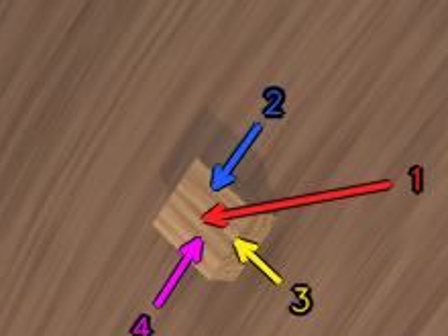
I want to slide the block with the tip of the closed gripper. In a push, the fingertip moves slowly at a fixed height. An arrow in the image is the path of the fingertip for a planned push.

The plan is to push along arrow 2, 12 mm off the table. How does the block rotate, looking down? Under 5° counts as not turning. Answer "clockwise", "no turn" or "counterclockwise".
counterclockwise
